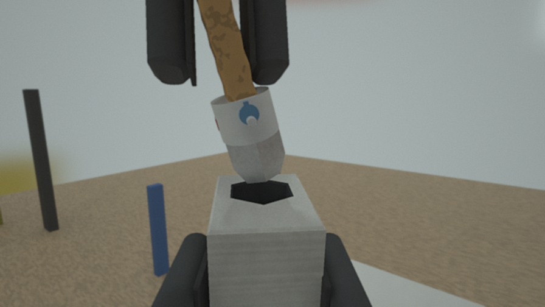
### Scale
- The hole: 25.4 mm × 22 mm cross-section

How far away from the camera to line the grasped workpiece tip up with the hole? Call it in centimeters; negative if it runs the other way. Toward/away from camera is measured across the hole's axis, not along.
+0.33
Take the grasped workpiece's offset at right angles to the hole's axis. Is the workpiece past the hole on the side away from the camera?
No
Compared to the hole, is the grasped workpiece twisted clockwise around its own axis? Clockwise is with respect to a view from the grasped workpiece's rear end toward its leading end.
No
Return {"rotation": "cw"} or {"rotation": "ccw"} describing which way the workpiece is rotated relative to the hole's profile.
{"rotation": "ccw"}
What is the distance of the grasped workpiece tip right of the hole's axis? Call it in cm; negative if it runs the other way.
+0.05
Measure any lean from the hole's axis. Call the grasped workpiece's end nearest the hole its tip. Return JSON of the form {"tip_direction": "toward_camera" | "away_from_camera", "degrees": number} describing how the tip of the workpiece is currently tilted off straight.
{"tip_direction": "away_from_camera", "degrees": 3}
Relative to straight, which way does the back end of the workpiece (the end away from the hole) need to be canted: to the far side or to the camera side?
Far side
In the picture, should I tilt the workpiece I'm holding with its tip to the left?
Yes
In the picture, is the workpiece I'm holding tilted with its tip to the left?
No
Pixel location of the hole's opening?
(261, 190)
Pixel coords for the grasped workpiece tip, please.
(262, 174)
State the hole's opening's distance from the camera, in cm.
11.9 cm
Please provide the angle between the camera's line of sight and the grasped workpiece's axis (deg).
69°
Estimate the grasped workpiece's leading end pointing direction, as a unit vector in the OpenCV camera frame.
[0.25, 0.92, 0.31]
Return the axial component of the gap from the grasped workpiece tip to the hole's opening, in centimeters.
0.75 cm
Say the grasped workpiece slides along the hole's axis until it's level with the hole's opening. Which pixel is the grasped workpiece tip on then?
(262, 193)
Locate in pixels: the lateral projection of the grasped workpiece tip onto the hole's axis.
(261, 171)
